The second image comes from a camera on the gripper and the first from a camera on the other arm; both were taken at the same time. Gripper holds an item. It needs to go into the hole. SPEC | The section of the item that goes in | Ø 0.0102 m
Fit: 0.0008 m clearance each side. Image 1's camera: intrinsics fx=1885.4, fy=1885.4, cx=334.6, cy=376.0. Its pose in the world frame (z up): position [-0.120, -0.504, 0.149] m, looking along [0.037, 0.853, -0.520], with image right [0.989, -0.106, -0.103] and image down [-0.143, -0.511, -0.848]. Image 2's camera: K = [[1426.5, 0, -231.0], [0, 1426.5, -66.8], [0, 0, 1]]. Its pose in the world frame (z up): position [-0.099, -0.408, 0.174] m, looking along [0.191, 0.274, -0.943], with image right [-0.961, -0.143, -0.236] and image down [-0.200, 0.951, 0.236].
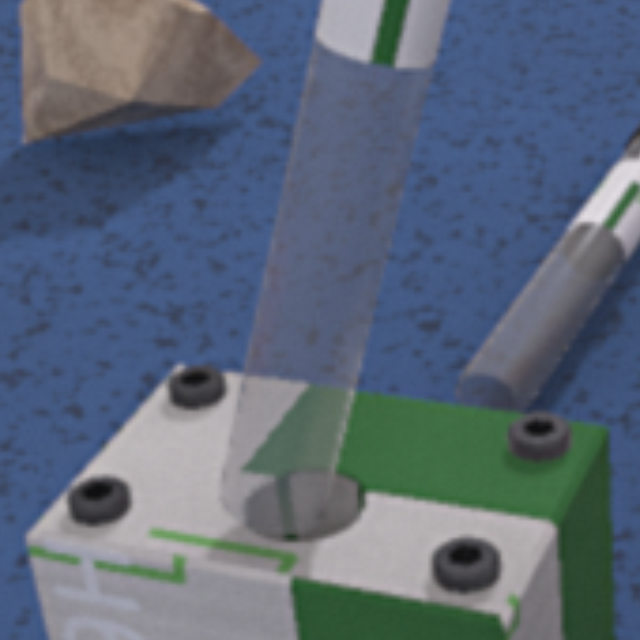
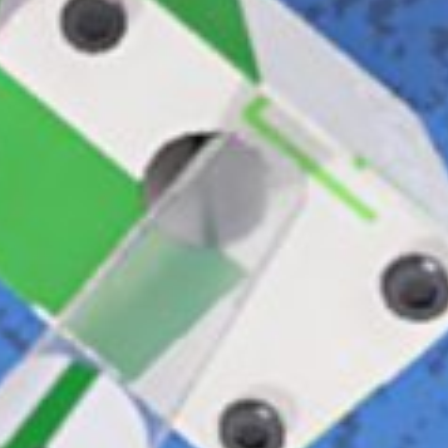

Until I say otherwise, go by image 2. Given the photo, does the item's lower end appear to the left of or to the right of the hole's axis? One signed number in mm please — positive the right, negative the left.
4
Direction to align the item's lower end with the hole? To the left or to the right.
left
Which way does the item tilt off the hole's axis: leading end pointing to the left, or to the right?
right
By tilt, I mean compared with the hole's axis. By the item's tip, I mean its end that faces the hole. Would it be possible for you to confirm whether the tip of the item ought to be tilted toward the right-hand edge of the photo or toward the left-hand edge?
It ought to be tilted toward the left-hand edge.
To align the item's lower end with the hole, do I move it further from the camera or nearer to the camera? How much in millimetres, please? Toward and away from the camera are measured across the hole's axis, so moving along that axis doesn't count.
further, 1 mm
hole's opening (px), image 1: (305, 504)
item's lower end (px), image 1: (269, 508)
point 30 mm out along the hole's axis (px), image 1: (267, 228)
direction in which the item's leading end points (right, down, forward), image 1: [-0.21, 0.88, 0.43]
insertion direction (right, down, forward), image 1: [0.10, 0.85, 0.52]
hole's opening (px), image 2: (205, 190)
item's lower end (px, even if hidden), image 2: (252, 180)
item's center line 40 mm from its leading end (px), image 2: (102, 385)
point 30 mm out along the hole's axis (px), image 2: (226, 353)
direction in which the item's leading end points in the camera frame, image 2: [0.53, -0.21, 0.82]
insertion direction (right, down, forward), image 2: [0.24, -0.24, 0.94]
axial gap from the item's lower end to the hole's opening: 2 mm
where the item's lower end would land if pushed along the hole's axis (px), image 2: (250, 171)
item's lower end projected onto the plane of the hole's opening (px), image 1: (272, 526)
